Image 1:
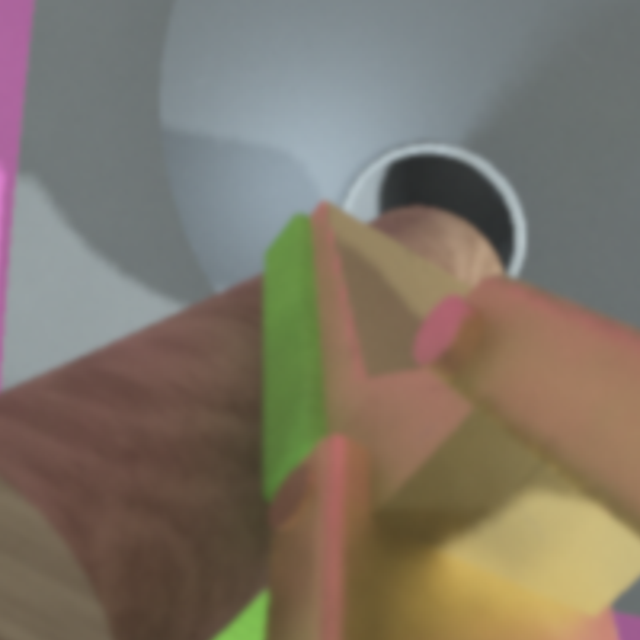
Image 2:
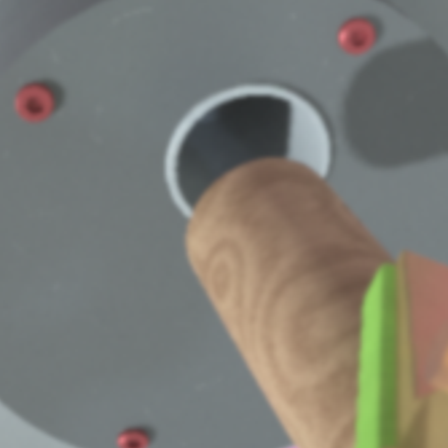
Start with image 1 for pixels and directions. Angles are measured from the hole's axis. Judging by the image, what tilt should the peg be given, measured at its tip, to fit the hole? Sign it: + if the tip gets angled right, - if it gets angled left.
-6°

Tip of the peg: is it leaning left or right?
Right.

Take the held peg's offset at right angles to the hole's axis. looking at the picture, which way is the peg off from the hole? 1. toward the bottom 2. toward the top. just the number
1

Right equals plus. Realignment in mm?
-3 mm

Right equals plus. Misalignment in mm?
3 mm

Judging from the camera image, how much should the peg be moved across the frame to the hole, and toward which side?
3 mm toward the left

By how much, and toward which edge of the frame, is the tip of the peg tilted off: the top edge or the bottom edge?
3° toward the bottom edge

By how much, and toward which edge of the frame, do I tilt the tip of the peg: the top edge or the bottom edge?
3° toward the top edge
